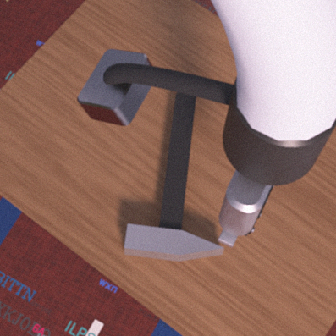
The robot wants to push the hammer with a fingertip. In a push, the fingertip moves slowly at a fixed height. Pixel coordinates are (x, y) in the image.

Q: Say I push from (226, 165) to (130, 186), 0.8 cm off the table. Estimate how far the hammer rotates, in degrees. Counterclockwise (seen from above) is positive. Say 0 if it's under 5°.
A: 53
